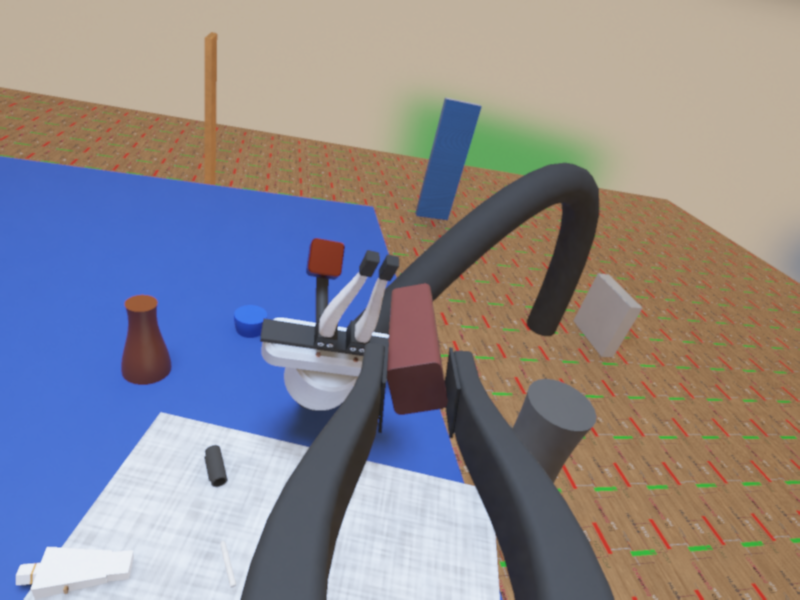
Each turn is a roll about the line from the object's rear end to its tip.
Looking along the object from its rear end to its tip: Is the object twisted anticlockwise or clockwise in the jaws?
Anticlockwise

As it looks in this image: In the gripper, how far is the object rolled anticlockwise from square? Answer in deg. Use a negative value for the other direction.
16
